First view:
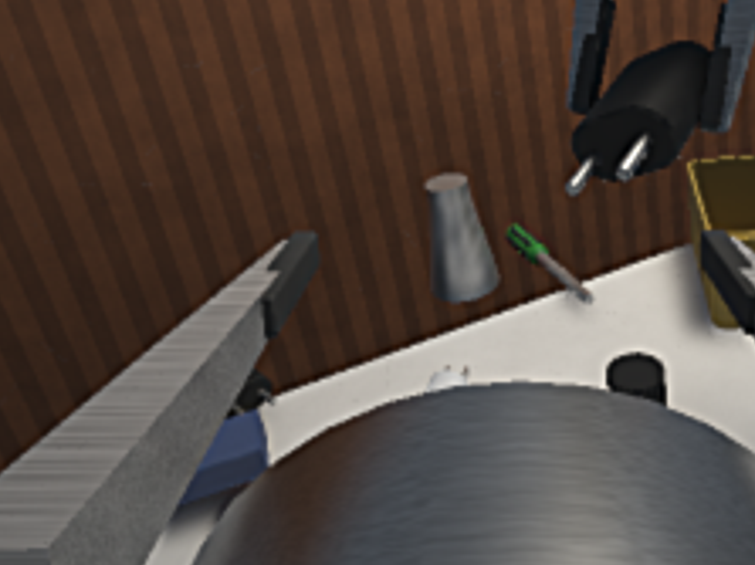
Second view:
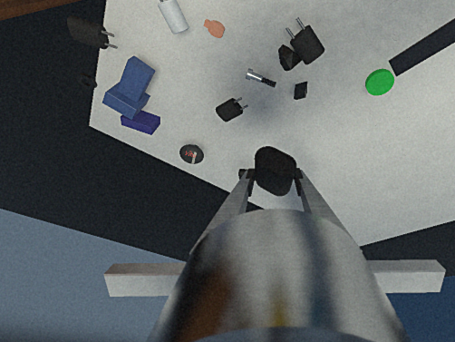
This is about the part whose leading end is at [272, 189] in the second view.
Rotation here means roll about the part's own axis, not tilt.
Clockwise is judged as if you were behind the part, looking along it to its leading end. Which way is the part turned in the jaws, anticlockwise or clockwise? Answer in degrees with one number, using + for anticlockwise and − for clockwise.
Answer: -30
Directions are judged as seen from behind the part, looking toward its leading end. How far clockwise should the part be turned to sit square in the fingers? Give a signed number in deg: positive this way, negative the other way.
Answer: -30
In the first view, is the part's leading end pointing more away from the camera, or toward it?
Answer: toward
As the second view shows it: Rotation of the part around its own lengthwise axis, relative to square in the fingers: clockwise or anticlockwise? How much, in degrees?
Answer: clockwise, 30 deg
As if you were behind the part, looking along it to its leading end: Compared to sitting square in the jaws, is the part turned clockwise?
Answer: yes
